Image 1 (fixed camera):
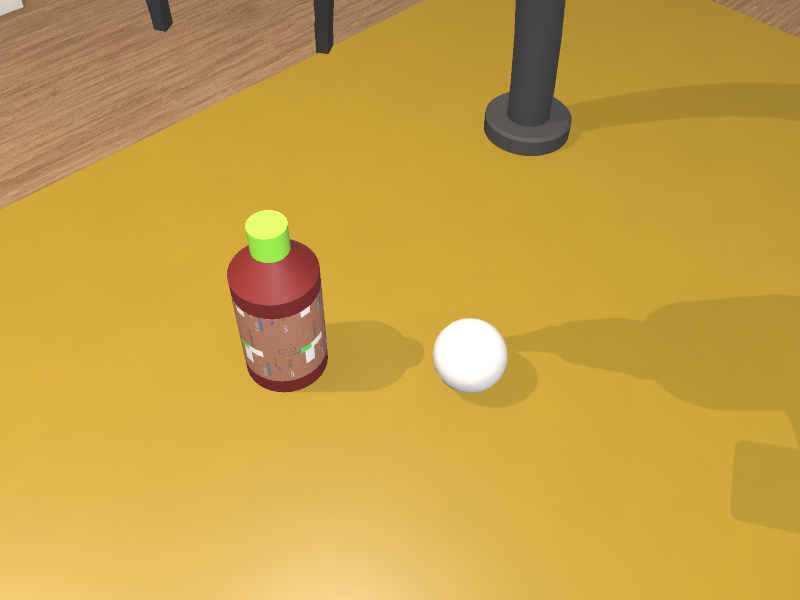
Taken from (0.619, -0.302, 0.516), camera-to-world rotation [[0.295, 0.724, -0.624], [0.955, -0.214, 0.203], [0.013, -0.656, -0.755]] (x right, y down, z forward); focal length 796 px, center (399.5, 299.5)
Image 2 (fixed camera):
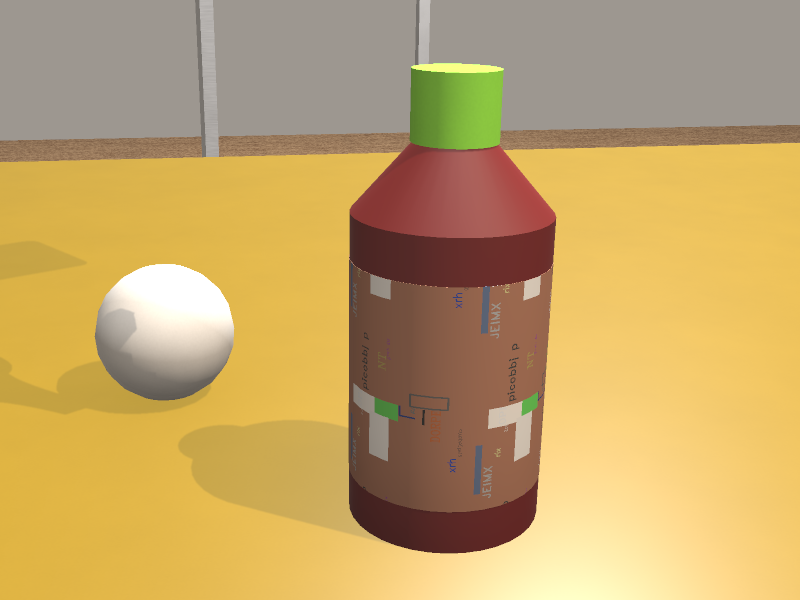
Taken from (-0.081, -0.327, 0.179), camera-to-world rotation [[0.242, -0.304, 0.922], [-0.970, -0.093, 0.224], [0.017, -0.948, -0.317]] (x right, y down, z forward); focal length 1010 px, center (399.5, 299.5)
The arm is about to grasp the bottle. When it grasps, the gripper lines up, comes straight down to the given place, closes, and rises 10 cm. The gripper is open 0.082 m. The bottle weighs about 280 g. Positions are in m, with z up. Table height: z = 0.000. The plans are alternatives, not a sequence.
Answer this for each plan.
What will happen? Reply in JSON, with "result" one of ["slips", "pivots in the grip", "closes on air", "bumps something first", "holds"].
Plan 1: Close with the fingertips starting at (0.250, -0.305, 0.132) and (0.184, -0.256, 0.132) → {"result": "slips"}
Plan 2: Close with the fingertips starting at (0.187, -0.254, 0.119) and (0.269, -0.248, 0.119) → {"result": "slips"}
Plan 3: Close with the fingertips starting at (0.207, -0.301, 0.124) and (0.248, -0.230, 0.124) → {"result": "holds"}
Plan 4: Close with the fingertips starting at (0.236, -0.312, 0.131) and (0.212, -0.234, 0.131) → {"result": "holds"}
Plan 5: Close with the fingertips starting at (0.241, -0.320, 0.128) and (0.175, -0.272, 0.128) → {"result": "closes on air"}
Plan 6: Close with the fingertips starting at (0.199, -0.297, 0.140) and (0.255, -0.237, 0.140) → {"result": "holds"}
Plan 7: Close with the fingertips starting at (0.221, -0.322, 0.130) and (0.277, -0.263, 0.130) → {"result": "closes on air"}
